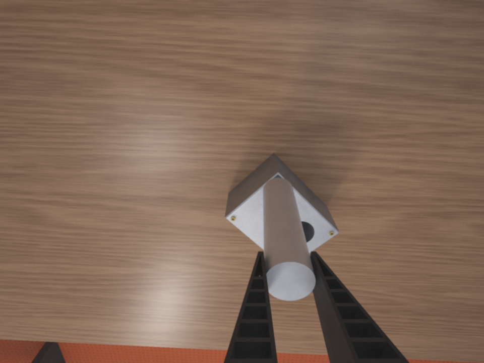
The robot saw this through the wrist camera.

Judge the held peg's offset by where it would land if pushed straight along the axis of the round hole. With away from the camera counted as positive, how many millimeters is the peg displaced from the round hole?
-52.3 mm
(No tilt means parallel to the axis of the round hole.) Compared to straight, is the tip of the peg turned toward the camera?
No
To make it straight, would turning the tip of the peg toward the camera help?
Yes
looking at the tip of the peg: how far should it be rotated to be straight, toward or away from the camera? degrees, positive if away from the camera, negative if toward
-2°
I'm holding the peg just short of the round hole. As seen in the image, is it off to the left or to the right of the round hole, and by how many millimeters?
To the left, 10.6 mm
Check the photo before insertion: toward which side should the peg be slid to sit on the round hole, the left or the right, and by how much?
The right, 10.6 mm
